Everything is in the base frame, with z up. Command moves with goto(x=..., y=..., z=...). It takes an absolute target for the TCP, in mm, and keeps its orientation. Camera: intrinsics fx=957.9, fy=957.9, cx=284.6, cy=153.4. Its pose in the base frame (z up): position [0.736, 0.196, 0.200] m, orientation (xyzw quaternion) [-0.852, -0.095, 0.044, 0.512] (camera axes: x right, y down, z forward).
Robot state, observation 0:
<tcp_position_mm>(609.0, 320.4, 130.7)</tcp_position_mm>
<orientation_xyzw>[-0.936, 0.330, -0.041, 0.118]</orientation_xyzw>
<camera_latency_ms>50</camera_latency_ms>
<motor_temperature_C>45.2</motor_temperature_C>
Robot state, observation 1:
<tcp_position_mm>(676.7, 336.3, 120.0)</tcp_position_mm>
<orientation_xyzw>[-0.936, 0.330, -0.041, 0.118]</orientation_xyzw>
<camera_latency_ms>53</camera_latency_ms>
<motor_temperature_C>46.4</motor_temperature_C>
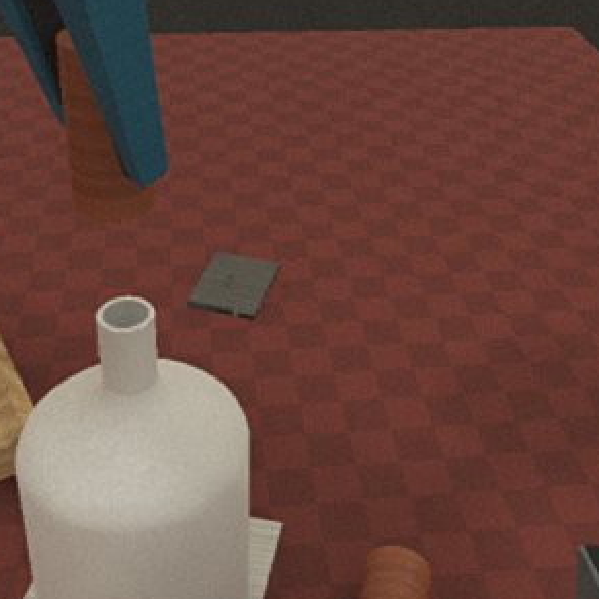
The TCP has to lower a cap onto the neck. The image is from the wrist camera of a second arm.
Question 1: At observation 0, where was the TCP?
(609.0, 320.4, 130.7)
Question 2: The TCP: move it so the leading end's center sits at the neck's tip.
goto(x=677.1, y=336.7, z=94.5)
